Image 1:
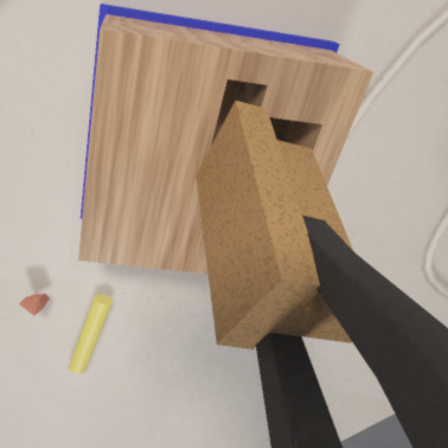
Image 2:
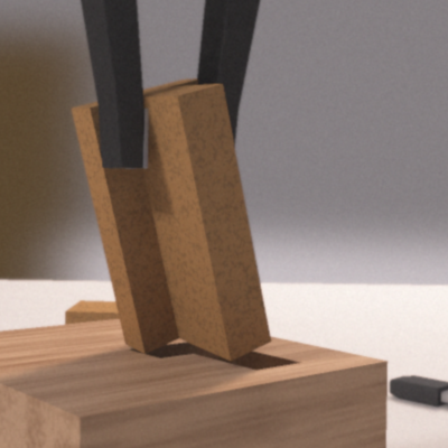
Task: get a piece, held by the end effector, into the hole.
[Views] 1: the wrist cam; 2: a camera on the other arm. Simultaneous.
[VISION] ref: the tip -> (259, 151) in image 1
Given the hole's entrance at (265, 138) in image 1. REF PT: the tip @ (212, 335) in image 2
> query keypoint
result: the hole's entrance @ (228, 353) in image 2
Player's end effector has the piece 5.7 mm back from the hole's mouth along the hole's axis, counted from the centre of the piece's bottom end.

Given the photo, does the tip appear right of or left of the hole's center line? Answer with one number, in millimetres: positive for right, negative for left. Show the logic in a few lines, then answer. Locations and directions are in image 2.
Tip at (212, 335), hole at (228, 353)
Gap along the axis ≈ 5.7 mm
Pushed straight in, it lands at (211, 353)
Its miss has a component of 16.2 px left
Scale that way ≈ 3.17 px/mm
Offset = 16.2 / 3.17 = 5.1 mm
Answer: -5.1

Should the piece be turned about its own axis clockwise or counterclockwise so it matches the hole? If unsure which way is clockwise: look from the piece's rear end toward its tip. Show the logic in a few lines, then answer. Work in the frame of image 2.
Across its tip, its midline runs from (157, 359) to (263, 312)
Matched to the hole, that would run from (162, 362) to (257, 310)
So it's rolled about 8° clockwise
Answer: Counterclockwise

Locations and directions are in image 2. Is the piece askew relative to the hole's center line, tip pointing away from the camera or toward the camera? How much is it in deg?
Away, 13°

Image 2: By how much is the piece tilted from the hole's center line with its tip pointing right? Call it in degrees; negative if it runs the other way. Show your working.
Tip at (212, 335)
50 mm back along its center line: (181, 183)
If it were straight, that would be at (215, 177)
The difference has a component of 32.9 px left
At about 3.22 px/mm, that's 32.9 / 3.22 = 10.2 mm
Its rear end leans asin(10.2 / 50) = 12° that way, so its tip points right
Answer: 12
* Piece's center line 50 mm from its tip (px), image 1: (286, 247)
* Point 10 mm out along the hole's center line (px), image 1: (271, 147)
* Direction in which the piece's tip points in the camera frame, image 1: [-0.01, -0.73, 0.68]
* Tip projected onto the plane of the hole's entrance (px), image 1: (255, 146)
